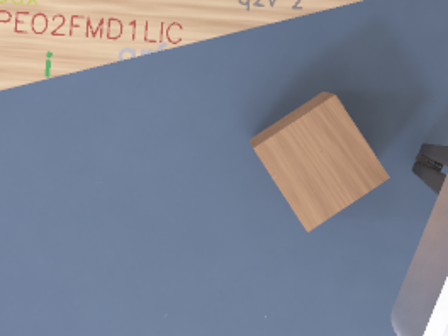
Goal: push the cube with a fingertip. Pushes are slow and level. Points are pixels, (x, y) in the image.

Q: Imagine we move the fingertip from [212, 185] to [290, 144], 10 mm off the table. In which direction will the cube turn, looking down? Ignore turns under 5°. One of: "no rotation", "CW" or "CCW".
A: CW

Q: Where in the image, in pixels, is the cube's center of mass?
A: [315, 157]
